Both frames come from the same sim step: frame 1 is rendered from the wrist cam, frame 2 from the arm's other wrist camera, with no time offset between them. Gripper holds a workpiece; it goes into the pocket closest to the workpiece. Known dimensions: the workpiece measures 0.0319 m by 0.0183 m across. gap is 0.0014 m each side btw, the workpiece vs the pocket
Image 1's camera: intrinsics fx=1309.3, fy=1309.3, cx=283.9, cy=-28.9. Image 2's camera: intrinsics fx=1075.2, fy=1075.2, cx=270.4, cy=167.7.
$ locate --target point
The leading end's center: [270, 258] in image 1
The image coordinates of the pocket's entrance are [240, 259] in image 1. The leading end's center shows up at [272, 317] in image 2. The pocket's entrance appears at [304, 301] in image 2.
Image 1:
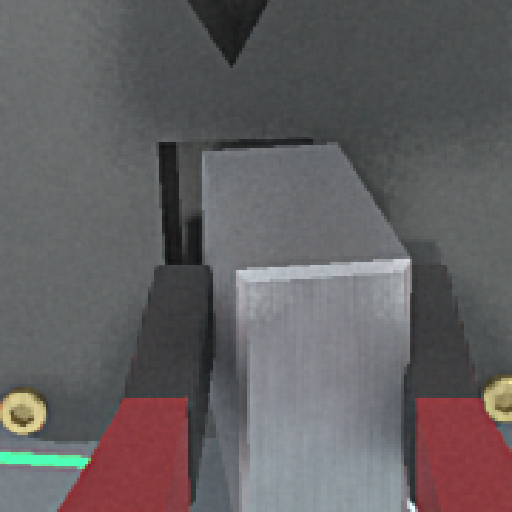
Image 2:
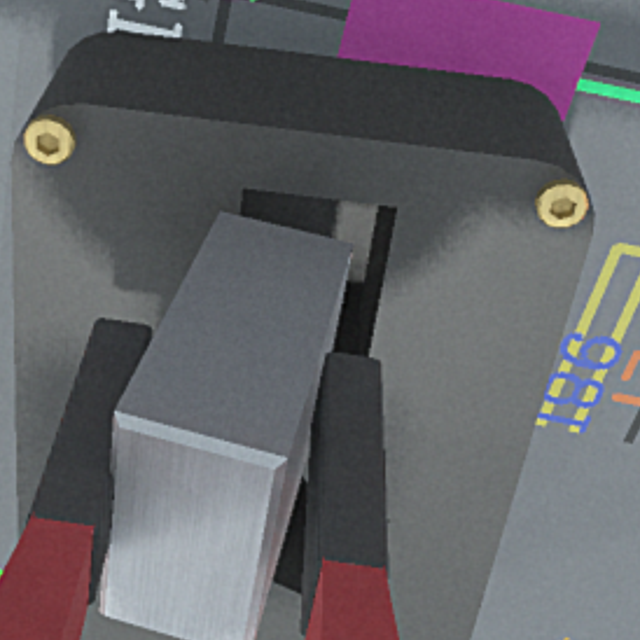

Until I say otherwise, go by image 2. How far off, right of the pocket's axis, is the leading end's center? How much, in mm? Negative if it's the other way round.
-4.3
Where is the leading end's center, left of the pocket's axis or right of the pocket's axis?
left
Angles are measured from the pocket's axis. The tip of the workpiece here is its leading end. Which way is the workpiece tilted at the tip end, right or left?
Right
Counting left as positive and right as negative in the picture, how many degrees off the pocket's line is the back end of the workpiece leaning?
9.4°
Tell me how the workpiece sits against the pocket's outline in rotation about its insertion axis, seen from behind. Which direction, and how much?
Clockwise, 1.6 degrees
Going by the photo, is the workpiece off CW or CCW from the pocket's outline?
It's off 1.6° CW.
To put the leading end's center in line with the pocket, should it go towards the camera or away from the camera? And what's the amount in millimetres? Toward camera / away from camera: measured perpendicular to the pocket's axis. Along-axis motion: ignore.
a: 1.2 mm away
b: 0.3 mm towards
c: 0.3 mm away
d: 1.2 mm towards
d
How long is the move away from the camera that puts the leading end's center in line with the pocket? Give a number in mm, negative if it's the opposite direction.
-1.2
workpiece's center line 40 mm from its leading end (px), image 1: [323, 403]
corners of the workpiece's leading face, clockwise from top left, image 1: [208, 155], [329, 148], [329, 356], [212, 365]
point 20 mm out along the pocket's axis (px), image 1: [232, 326]
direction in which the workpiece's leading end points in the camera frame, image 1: [-0.15, -0.17, 0.97]
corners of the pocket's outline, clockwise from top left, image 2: [242, 188], [397, 207], [360, 402], [221, 384]
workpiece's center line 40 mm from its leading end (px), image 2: [188, 534]
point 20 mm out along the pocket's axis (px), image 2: [298, 395]
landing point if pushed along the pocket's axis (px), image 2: [273, 305]
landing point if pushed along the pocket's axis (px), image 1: [270, 249]
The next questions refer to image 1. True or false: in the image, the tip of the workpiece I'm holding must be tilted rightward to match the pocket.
True
